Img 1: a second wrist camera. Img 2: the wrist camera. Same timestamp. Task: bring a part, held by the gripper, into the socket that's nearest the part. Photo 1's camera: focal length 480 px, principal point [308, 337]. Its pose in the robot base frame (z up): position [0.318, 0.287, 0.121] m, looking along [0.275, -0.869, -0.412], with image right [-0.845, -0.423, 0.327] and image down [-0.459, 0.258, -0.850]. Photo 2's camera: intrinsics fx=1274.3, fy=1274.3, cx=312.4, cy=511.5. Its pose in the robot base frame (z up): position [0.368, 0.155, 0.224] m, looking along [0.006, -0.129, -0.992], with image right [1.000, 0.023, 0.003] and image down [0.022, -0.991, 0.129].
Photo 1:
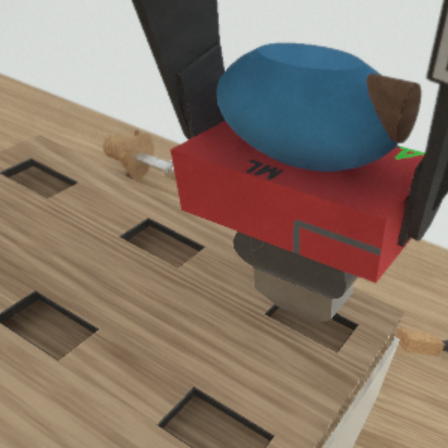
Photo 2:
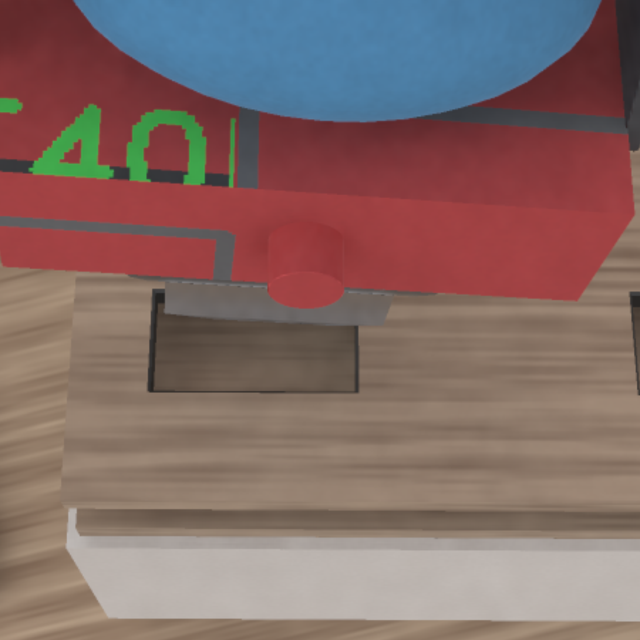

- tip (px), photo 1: [303, 307]
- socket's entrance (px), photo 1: [312, 319]
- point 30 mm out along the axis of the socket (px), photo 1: [325, 242]
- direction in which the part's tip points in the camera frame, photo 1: [-0.02, 0.70, 0.72]
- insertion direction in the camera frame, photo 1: [-0.11, 0.65, 0.75]
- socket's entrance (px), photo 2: [254, 340]
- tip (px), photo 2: [270, 294]
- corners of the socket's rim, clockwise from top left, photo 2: [155, 291], [355, 292], [355, 390], [150, 389]
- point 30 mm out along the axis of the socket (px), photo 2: [243, 208]
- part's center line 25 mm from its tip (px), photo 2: [291, 179]
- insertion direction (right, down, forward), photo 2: [-0.01, 0.32, 0.95]
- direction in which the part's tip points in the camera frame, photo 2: [-0.11, 0.31, 0.94]
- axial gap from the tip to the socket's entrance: 6.4 mm
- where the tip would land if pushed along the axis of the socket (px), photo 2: [272, 319]
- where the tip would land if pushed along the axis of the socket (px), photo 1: [301, 321]
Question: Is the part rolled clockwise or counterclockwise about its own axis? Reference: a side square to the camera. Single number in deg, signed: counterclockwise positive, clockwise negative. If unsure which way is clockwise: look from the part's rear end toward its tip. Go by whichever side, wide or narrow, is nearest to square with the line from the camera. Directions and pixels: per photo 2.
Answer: 8
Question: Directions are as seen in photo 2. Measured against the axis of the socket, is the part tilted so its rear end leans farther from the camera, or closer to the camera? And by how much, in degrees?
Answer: 1° closer
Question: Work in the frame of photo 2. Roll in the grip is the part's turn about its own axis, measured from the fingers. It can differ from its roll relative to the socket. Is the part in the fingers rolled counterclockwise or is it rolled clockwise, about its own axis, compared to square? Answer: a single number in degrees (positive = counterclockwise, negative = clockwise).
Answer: 0
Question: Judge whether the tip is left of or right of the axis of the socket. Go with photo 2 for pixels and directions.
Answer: right
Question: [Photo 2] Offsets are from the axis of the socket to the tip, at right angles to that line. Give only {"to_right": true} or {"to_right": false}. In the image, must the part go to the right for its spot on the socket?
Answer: {"to_right": false}
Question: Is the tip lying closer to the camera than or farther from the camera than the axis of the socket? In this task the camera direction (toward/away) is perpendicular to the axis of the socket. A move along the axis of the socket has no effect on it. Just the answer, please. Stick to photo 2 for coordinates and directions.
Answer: farther
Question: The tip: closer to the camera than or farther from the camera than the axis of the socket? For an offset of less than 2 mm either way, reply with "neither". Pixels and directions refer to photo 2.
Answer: farther
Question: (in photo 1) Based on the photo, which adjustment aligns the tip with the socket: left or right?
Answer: right
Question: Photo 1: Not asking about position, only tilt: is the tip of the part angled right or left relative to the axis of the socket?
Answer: right
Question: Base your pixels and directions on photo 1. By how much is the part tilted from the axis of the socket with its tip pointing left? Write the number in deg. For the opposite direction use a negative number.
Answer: -6
